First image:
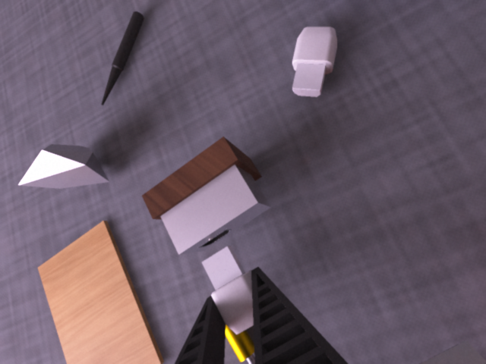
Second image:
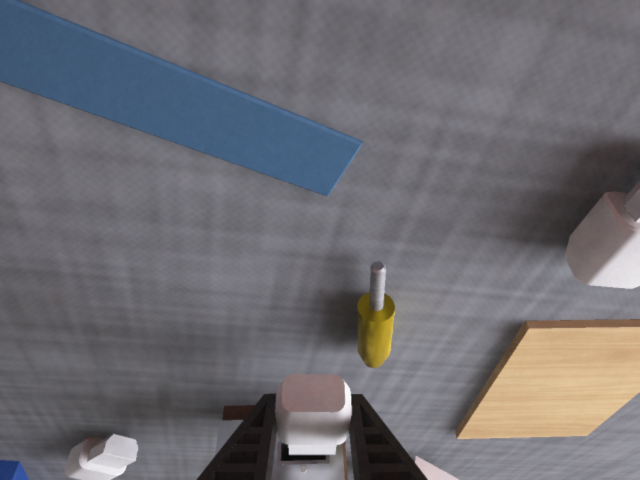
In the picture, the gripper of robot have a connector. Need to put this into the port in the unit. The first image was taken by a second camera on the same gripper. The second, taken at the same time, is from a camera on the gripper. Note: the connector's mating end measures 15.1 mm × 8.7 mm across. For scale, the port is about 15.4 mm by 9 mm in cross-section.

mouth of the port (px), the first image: [216, 238]
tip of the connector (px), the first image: [217, 253]
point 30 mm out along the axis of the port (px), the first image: [246, 294]
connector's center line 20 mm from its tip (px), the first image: [237, 291]
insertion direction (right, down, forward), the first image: [-0.49, -0.82, 0.30]
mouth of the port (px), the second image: [303, 446]
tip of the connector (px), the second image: [312, 441]
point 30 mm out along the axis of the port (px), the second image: [302, 410]
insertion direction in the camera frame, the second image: [-0.02, 0.69, 0.73]
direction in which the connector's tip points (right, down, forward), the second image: [-0.02, 0.70, 0.72]
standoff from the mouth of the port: 6.6 mm
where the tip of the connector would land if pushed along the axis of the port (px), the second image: [312, 448]
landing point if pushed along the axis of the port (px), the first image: [211, 241]
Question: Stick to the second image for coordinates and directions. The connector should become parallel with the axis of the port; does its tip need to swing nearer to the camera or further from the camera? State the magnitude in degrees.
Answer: 1 degree further
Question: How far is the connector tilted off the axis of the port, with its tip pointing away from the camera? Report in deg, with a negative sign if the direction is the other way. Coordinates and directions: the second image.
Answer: -1
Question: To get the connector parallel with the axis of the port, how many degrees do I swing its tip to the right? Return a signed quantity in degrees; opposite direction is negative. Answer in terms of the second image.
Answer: 0
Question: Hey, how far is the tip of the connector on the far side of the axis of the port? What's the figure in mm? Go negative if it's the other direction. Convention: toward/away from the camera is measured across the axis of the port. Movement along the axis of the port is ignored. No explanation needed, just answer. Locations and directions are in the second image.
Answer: -0.5
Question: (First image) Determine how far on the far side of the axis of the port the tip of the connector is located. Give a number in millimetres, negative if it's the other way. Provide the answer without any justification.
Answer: +0.6
